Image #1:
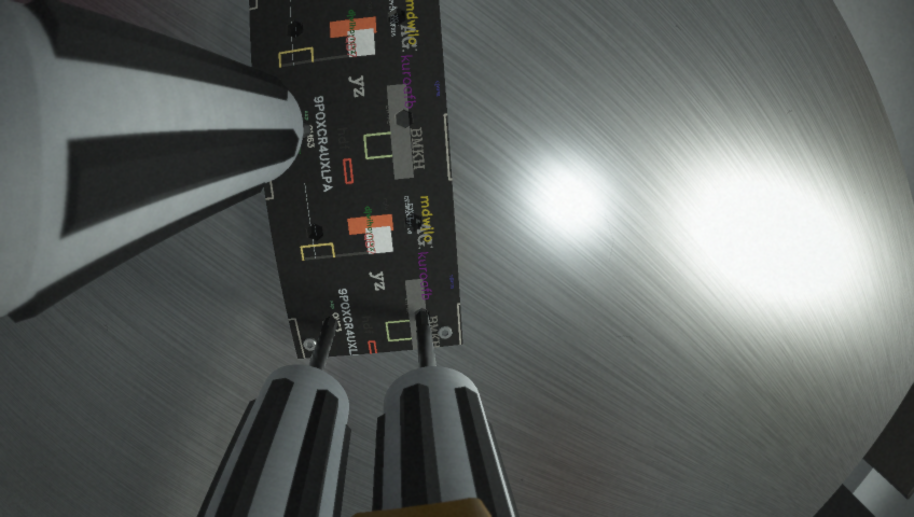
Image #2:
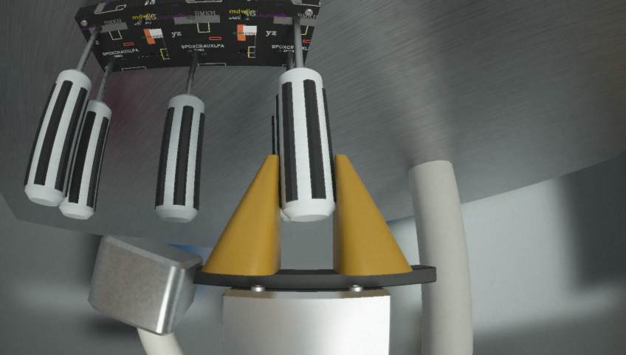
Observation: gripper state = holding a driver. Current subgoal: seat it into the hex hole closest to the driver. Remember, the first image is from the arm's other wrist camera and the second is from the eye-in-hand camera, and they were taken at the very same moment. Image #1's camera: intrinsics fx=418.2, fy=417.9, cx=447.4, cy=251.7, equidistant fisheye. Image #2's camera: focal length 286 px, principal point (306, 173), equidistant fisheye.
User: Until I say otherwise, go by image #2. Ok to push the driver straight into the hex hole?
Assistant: No. Turn the driver 10° clockwise, as seen from its rear end. Then guide it straight in.
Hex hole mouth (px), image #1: (422, 316)
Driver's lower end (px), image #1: (422, 316)
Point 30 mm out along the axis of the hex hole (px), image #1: (427, 367)
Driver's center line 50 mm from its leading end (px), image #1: (433, 419)
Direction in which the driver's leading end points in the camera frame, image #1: [-0.10, -0.28, 0.96]
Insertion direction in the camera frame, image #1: [-0.10, -0.28, 0.95]
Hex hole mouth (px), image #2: (295, 19)
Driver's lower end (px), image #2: (295, 19)
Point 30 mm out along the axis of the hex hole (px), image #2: (298, 57)
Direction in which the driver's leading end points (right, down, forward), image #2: [-0.06, -0.94, 0.33]
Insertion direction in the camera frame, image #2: [-0.07, -0.94, 0.33]
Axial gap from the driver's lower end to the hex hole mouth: 0 mm
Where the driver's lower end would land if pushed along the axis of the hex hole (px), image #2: (295, 19)
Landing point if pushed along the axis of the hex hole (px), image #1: (422, 316)
